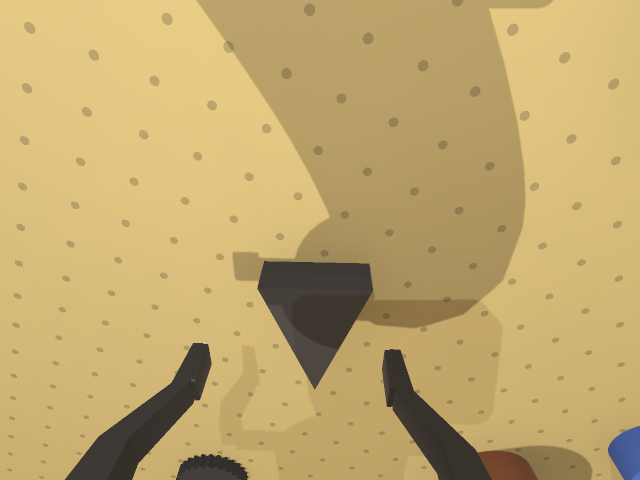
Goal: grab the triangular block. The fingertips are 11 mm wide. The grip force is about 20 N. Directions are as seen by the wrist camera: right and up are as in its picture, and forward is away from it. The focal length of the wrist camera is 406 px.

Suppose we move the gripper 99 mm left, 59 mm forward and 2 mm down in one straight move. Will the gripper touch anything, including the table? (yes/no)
no
